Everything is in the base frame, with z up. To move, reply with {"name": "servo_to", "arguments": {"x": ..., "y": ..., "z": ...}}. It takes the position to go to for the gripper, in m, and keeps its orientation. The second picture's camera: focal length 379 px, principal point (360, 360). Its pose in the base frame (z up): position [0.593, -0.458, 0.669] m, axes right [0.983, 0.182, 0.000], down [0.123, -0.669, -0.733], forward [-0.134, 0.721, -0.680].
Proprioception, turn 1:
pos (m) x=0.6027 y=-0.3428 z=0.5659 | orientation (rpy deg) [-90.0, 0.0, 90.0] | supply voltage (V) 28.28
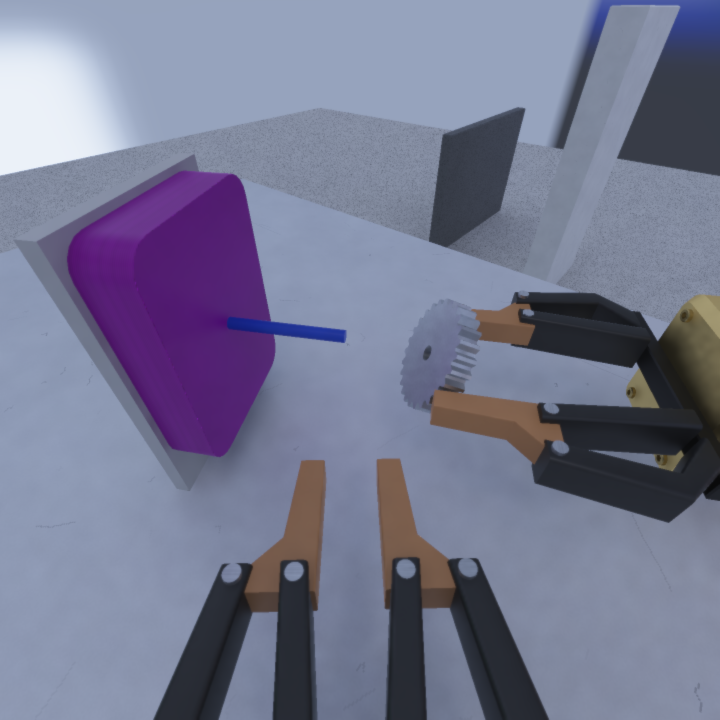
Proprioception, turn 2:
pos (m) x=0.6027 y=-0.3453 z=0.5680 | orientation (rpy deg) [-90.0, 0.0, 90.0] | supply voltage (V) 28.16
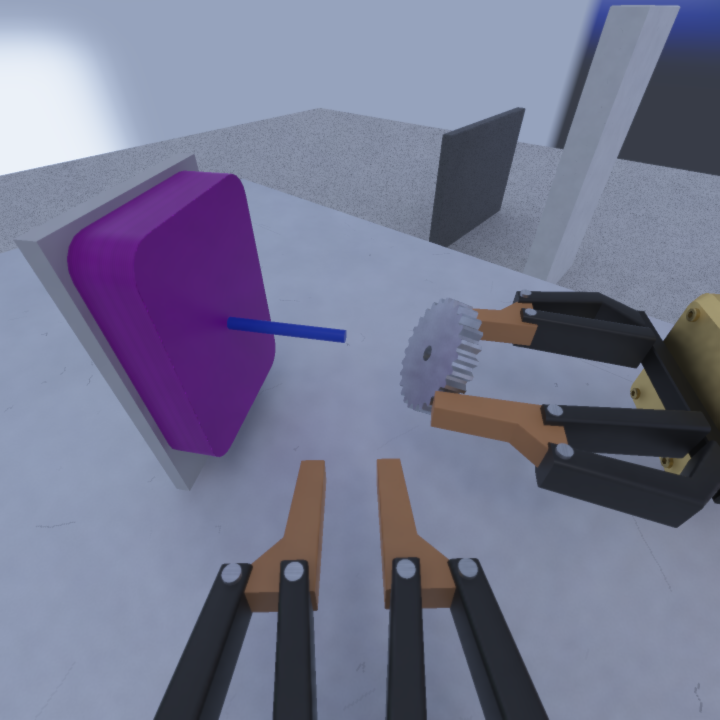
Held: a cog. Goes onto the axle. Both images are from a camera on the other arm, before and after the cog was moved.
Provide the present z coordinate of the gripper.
0.5680 m

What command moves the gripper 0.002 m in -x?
{"name": "servo_to", "arguments": {"x": 0.6007, "y": -0.3453, "z": 0.5680}}
